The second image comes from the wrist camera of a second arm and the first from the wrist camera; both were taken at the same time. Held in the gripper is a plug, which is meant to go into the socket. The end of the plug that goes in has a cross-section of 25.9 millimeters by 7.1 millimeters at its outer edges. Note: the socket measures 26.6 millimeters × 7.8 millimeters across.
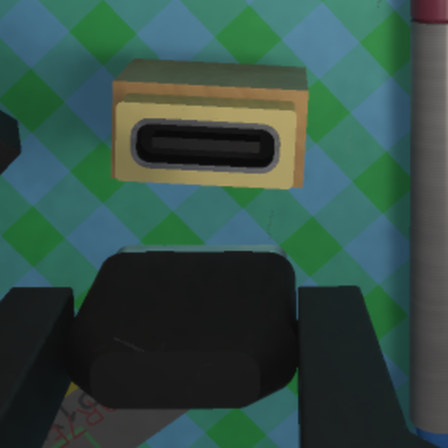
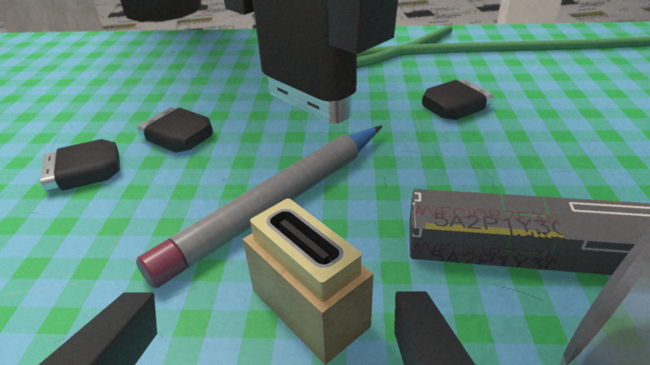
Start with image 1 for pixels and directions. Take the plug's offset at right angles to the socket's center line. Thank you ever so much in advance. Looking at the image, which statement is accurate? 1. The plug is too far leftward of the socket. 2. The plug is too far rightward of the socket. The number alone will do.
2
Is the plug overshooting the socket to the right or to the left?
right
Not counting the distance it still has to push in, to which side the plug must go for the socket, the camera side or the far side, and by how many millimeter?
To the camera side, 7 mm.
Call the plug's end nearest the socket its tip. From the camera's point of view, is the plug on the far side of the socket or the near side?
The far side
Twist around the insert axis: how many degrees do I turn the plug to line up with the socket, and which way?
3°, clockwise
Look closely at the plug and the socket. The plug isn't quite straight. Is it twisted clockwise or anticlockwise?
anticlockwise
